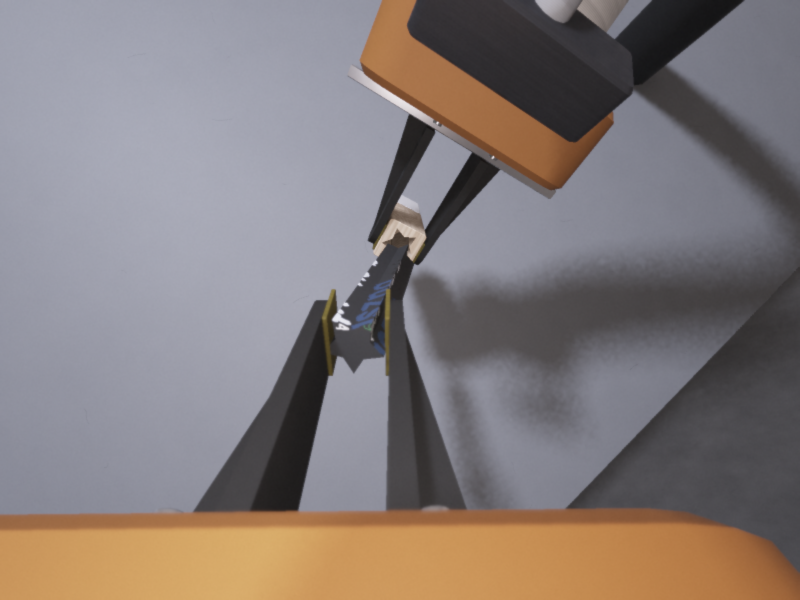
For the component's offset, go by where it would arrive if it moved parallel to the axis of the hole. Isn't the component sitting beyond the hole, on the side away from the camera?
Yes

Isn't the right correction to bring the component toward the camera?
Yes

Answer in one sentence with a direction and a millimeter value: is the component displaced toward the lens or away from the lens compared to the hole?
It is displaced 2.3 mm away from the lens.

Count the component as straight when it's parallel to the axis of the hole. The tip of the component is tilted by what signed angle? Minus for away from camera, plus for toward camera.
-8°

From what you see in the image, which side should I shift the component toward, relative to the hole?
The right

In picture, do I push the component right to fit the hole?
Yes

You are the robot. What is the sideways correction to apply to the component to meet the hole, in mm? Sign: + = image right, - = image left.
+1.3 mm

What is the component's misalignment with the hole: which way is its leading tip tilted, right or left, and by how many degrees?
Right, 8 degrees

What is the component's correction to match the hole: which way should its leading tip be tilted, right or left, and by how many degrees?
Left, 8 degrees

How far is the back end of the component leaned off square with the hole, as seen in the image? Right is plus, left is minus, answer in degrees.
-8°

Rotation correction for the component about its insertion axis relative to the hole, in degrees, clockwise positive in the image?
+27
